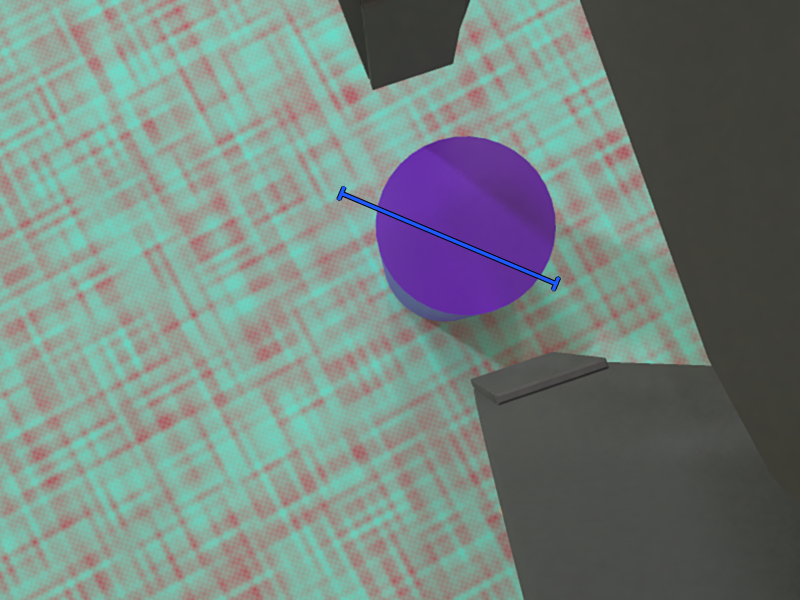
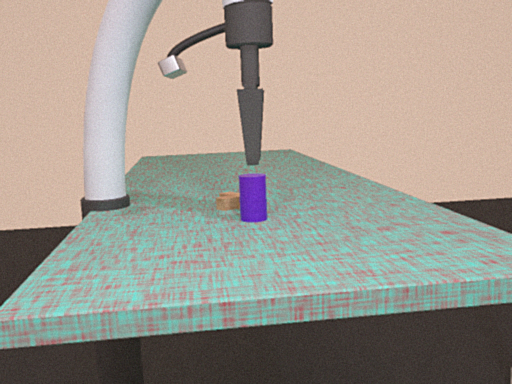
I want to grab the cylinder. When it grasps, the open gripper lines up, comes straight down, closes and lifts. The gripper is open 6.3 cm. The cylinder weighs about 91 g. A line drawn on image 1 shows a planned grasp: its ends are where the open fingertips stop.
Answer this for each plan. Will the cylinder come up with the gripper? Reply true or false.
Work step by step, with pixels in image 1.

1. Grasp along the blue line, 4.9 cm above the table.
Open fingertips: [341, 193] and [555, 283]
Way in: clear.
The fingers overlap it by 2.2 cm from their tips.
Width at the pads: 4.2 cm
Once gripped, the pads press on it head-on.
Weight: about 91 g
Center of mass: [453, 245], 0.1 cm horizontally from the middle of where it's gripped
The pads can hold that.
Answer: true
